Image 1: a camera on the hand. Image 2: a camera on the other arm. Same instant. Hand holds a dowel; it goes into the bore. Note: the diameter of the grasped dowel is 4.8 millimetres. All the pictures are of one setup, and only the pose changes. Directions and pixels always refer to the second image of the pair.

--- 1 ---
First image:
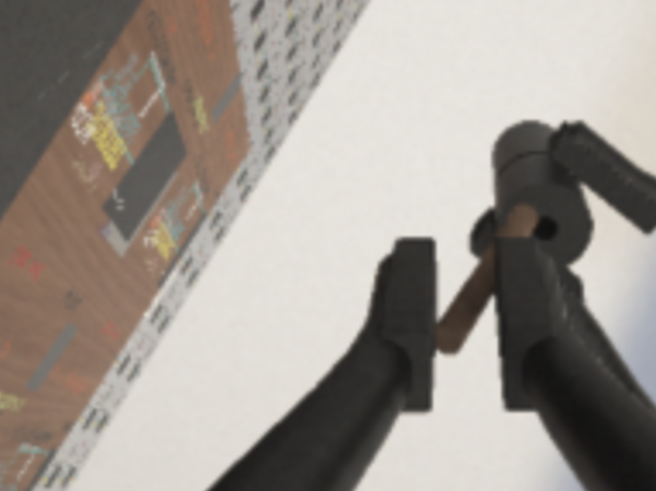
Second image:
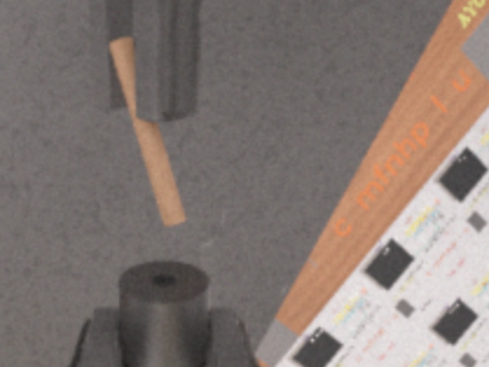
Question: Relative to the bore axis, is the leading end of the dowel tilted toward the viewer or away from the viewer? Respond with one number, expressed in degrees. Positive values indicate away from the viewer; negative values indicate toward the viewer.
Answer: -13

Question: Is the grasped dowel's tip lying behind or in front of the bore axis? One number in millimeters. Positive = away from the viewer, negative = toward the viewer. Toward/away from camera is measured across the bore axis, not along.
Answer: 7.7

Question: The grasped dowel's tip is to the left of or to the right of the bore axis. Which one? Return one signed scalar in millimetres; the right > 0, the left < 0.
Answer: 2.3

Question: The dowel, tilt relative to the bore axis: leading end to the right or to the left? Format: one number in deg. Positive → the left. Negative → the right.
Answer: -17
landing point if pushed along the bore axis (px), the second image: (174, 263)
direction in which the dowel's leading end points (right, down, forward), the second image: [0.29, 0.94, 0.17]

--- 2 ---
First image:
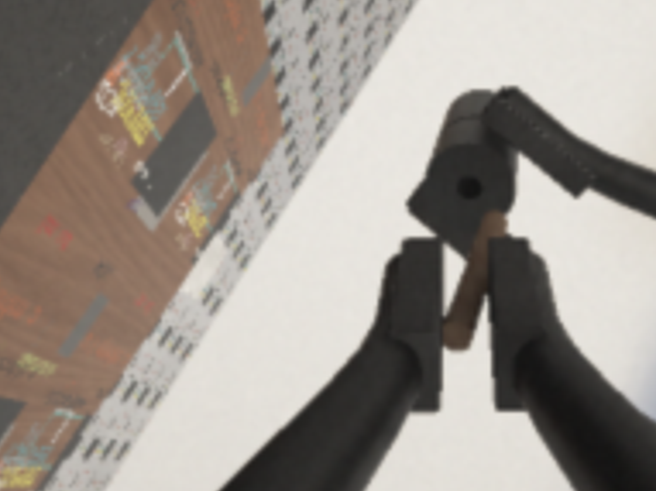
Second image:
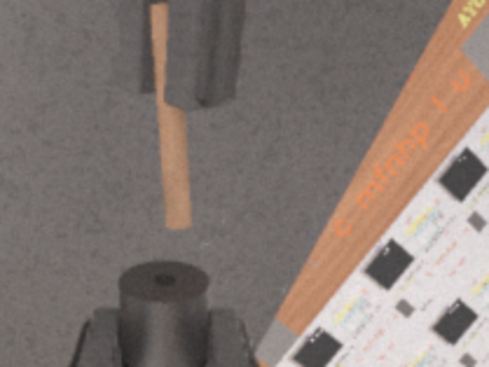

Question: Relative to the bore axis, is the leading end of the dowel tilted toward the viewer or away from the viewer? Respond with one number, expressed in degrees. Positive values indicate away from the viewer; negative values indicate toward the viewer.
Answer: -4

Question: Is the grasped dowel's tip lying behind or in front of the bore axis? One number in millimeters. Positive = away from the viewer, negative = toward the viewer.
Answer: -5.1

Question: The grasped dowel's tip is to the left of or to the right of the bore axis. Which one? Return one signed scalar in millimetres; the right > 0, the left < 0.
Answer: 2.8

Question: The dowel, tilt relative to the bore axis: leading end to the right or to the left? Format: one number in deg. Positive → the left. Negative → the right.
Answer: -4
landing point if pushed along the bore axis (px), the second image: (178, 292)
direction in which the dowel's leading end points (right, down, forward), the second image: [0.07, 0.94, 0.32]

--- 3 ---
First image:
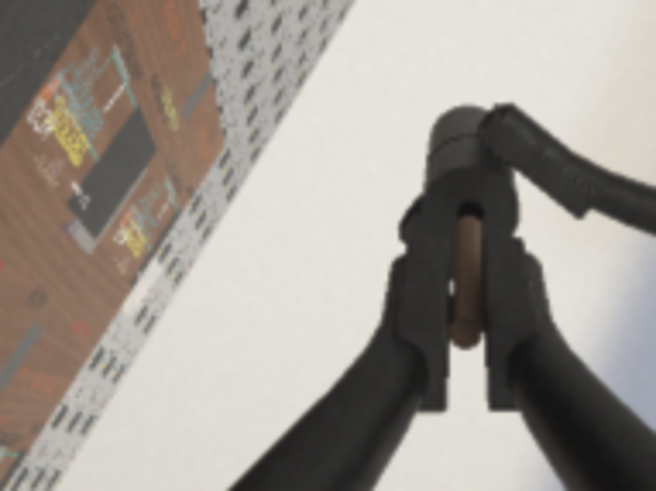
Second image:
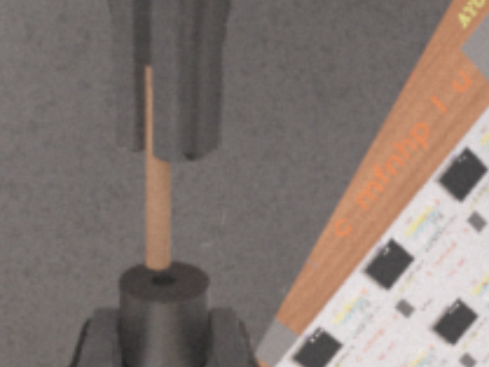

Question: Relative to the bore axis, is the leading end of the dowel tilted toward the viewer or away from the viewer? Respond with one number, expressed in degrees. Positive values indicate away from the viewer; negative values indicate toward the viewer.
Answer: -2

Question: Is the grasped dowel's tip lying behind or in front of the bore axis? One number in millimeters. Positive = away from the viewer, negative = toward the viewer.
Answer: -0.5

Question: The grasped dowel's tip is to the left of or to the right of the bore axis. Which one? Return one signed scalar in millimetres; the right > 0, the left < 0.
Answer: -1.3

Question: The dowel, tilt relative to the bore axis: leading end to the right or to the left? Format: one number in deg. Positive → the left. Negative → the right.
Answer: 1
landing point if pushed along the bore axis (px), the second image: (157, 281)
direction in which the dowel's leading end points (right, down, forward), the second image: [-0.01, 0.93, 0.36]

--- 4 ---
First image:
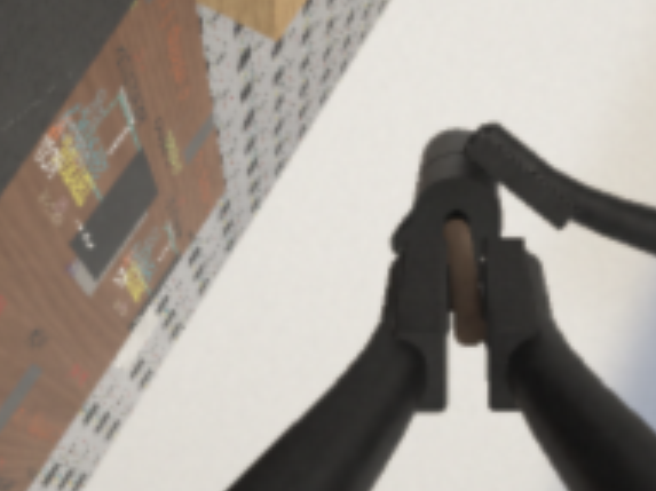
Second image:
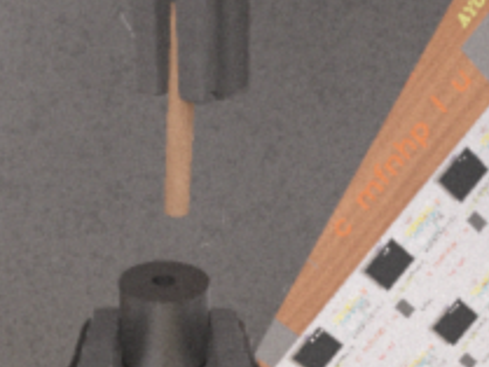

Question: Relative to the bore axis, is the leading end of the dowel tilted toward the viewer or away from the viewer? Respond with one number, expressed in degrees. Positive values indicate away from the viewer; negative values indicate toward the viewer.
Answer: 2

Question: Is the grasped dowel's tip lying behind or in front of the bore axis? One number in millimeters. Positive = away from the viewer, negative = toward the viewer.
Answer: 2.1

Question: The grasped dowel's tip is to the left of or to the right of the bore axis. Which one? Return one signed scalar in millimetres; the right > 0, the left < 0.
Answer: 2.5

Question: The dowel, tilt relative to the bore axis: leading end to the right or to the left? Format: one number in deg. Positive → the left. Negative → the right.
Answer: 2
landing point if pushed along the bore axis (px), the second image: (175, 275)
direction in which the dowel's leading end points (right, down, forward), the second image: [-0.03, 0.90, 0.43]

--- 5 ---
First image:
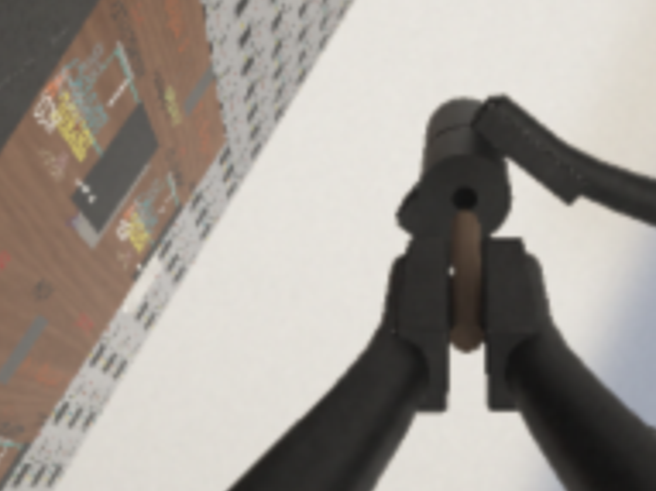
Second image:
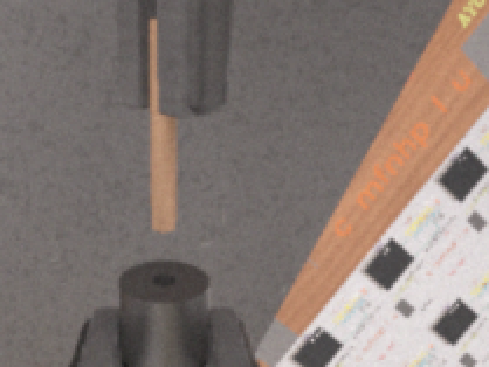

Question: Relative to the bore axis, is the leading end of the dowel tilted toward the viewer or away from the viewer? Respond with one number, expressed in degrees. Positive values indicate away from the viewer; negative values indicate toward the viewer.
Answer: 0

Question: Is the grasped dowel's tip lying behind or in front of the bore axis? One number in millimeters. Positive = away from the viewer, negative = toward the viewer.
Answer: 0.0

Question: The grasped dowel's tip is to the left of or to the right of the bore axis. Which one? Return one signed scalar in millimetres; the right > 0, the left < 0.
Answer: 0.0

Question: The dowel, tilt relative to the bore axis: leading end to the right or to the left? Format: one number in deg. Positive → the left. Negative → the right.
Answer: 0
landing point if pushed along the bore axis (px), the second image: (164, 280)
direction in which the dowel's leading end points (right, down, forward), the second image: [0.01, 0.92, 0.39]
